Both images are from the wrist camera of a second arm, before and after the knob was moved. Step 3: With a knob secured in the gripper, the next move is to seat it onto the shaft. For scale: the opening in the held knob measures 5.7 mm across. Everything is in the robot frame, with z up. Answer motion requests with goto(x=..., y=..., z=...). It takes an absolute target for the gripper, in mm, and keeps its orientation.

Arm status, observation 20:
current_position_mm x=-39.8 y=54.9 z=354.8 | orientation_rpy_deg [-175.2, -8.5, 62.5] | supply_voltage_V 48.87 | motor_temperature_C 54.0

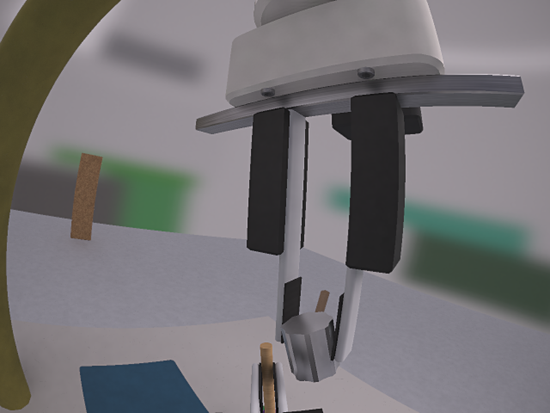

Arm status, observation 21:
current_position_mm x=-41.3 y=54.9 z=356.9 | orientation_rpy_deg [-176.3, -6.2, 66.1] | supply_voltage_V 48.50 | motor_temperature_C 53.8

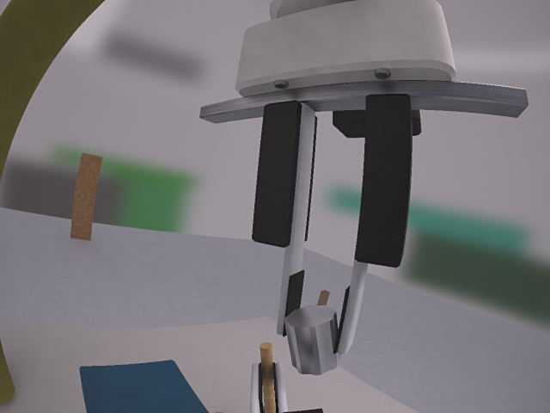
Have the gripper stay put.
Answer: goto(x=-41.3, y=54.9, z=356.9)
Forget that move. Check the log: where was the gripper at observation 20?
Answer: x=-39.8 y=54.9 z=354.8
